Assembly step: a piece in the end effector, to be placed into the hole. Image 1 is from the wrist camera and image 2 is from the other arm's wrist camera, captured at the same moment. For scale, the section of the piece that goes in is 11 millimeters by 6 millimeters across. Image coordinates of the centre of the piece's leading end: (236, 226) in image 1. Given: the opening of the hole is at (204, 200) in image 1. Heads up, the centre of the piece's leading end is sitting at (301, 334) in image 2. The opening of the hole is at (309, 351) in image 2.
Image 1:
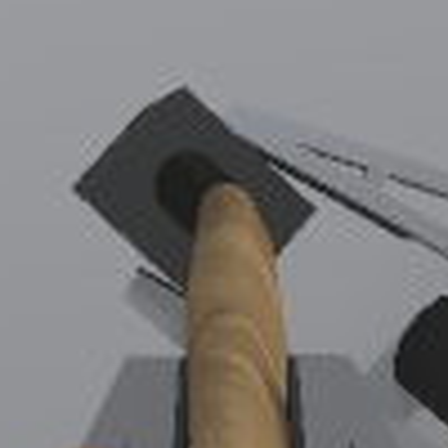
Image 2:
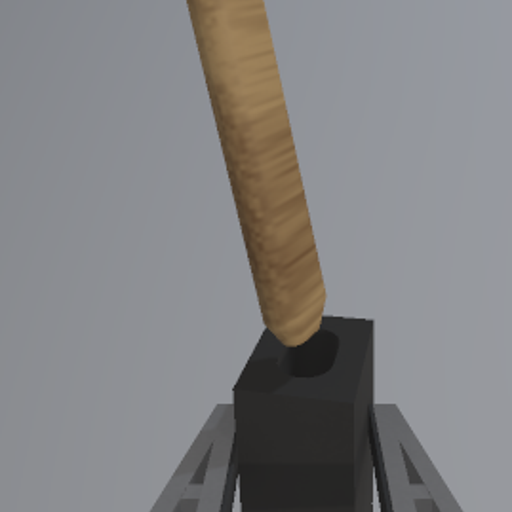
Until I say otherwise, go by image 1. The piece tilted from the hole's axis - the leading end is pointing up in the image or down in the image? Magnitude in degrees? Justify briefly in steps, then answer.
Leading end at (236, 226)
50 mm back along its center line: (237, 321)
If it were straight, that would be at (321, 244)
The difference has a component of 77.4 px down in the image
At about 12.55 px/mm, that's 77.4 / 12.55 = 6.2 mm
Its tail end leans asin(6.2 / 50) = 7° that way, so its leading end points up in the image
Answer: Up, 7°
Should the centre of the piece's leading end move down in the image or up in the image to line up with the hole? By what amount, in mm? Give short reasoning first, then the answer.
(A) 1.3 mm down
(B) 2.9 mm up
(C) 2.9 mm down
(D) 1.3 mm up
Leading end at (236, 226), hole at (204, 200)
Gap along the axis ≈ 5.4 mm
Pushed straight in, it lands at (229, 225)
Its miss has a component of 25.2 px down in the image
Scale that way ≈ 8.69 px/mm
Offset = 25.2 / 8.69 = 2.9 mm
Answer: B
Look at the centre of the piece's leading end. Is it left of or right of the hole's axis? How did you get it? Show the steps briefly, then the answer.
Leading end at (236, 226), hole at (204, 200)
Gap along the axis ≈ 5.4 mm
Pushed straight in, it lands at (229, 225)
Its miss has a component of 25.6 px right
Scale that way ≈ 8.4 px/mm
Offset = 25.6 / 8.4 = 3.0 mm
Answer: Right
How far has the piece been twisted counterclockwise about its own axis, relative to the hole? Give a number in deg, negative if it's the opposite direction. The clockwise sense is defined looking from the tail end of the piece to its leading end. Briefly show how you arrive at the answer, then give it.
Across its leading end, its midline runs from (222, 233) to (250, 219)
Matched to the hole, that would run from (225, 238) to (247, 214)
So it's rolled about 21° clockwise
Answer: -21
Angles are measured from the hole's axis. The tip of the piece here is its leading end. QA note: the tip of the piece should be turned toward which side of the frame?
Left
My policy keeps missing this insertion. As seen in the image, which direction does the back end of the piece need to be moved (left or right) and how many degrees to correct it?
Right, 8 degrees
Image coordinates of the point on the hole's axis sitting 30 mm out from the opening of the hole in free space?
(240, 203)
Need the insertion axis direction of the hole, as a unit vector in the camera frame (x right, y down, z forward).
[-0.13, 0.20, 0.97]
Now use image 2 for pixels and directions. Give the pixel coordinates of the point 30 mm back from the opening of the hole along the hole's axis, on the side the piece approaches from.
(304, 157)
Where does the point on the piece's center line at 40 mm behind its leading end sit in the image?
(237, 49)
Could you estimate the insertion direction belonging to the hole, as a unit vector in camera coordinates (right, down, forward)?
[0.02, 0.96, 0.29]
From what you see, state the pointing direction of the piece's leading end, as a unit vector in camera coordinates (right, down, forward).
[0.20, 0.95, 0.23]
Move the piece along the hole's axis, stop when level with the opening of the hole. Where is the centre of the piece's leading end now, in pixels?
(302, 367)
